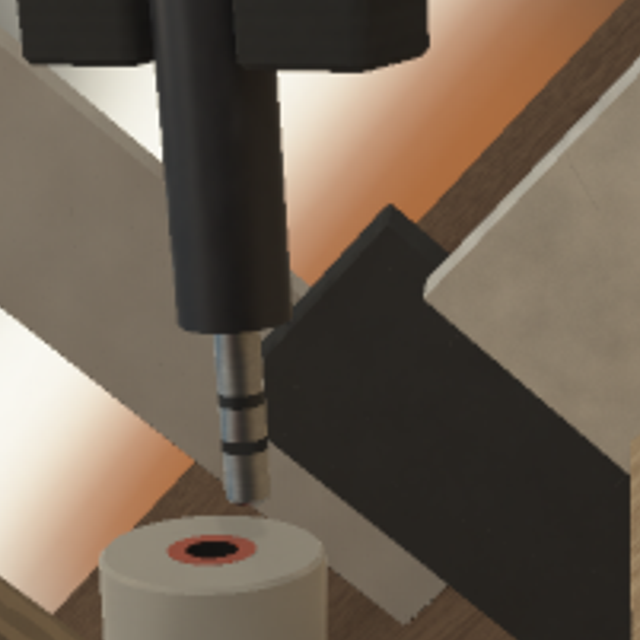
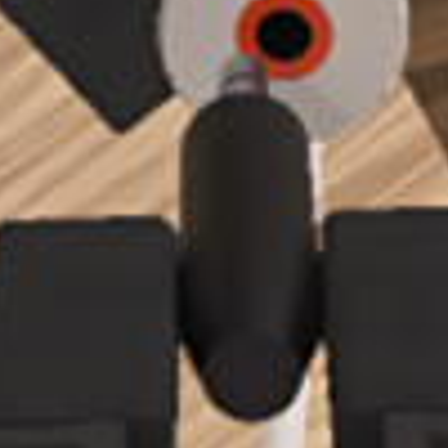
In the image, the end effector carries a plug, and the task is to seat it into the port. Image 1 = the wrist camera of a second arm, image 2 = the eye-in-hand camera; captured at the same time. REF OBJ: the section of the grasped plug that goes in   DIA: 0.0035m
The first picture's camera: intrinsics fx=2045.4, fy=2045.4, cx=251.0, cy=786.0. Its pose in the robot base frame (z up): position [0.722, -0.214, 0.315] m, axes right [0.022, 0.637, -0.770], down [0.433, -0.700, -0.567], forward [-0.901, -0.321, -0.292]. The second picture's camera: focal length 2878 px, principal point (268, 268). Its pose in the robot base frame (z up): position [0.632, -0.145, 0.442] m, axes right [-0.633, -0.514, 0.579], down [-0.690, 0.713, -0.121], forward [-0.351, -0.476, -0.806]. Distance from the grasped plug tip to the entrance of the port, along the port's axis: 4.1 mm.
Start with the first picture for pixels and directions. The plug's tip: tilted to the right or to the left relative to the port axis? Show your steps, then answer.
Tip at (249, 501)
30 mm back along its center line: (217, 91)
If it were straight, that would be at (235, 90)
The difference has a component of 17.8 px to the left
At about 14.3 px/mm, that's 17.8 / 14.3 = 1.2 mm
Its back end leans asin(1.2 / 30) = 2° that way, so its tip points to the right
Final answer: Right
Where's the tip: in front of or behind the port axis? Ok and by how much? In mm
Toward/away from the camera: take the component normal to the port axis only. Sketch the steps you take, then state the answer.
The first picture: tip at (249, 501), port at (211, 549)
The second picture: tip at (242, 74), port at (283, 35)
Let g be the gap along the axis, d the offset away from the first picture's camera, and s the offset to the right in the first picture
s ≈ 3.0 mm
In the first picture it looks 3.6 mm out along the axis: 0.94 g + 0.33 d = 3.6
In the second picture it looks -2.8 mm across the axis (right is positive): 0.63 d - 0.78 s = -2.8
Solving: g = 4.1 mm, d = -0.7 mm
Final answer: In front, 0.7 mm
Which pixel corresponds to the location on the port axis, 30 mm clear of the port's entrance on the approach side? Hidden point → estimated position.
(195, 150)
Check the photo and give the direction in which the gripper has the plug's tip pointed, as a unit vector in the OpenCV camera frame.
[0.07, 0.89, 0.45]
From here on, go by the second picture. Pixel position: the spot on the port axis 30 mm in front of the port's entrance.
(283, 222)
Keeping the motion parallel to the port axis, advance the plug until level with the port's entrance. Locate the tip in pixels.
(243, 52)
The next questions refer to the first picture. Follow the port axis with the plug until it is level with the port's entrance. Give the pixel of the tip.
(250, 552)
